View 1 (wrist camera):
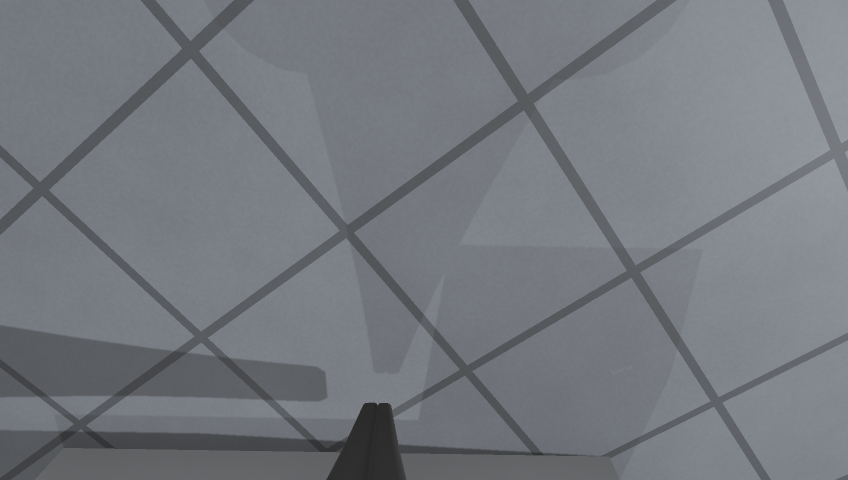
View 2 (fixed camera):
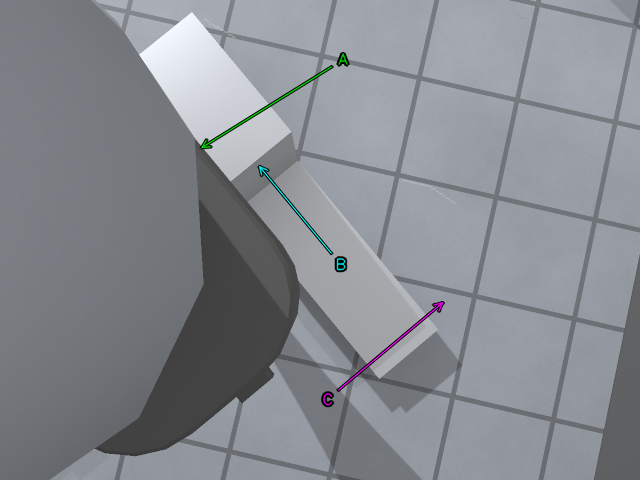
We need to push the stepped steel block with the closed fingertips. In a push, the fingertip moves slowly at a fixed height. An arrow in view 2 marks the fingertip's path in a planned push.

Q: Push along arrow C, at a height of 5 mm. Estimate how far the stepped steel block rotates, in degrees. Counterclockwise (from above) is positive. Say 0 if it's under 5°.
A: 23
